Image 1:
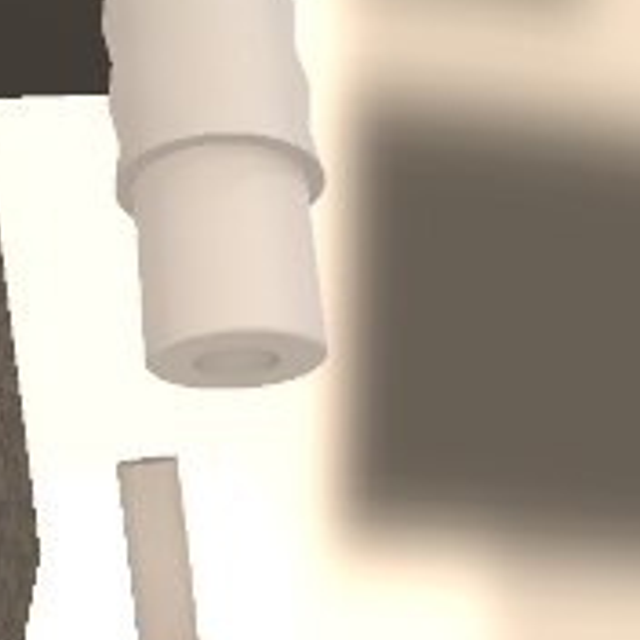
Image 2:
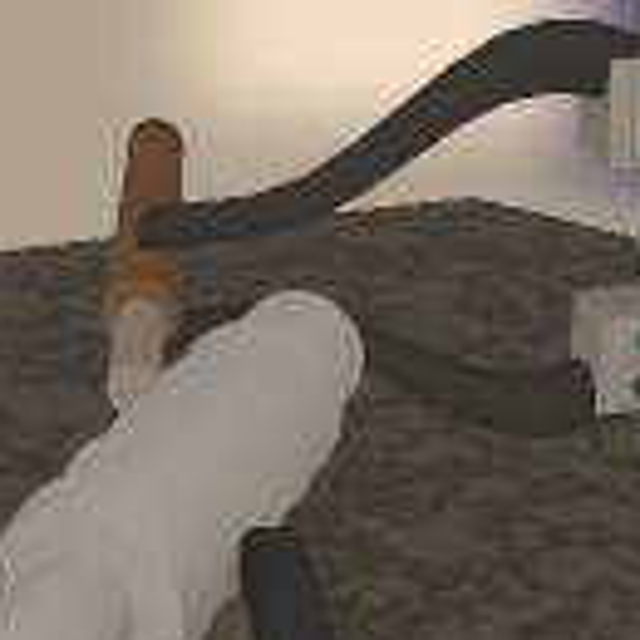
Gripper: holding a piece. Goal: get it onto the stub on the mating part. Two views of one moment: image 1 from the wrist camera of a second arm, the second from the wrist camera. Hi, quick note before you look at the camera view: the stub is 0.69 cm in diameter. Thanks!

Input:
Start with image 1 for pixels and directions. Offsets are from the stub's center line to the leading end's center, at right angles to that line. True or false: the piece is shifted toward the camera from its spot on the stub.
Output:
True
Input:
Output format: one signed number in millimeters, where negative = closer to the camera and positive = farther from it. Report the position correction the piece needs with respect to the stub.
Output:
21
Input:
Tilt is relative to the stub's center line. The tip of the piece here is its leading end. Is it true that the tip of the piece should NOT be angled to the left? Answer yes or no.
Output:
yes
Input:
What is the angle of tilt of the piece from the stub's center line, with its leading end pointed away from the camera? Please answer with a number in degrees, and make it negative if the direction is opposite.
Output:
-21
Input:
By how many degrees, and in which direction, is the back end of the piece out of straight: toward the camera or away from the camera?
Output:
21°, away from the camera
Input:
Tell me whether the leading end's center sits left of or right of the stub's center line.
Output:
right
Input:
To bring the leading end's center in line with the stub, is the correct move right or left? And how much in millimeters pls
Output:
9 mm left
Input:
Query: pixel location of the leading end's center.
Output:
(236, 362)
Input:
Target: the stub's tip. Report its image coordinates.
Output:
(147, 460)
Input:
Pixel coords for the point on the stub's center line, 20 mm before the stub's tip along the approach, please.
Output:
(123, 272)
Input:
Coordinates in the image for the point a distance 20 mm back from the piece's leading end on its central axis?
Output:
(216, 158)
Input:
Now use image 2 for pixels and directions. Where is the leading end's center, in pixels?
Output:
(300, 352)
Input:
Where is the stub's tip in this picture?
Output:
(133, 389)
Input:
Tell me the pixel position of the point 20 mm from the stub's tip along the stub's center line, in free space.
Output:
(125, 465)
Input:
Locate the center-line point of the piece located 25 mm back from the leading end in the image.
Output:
(231, 436)
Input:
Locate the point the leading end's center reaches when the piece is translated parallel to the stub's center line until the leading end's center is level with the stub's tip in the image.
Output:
(295, 320)
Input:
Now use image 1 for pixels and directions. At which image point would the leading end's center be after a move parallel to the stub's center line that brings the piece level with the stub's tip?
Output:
(248, 477)
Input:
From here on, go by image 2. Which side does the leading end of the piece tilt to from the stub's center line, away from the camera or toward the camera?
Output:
away
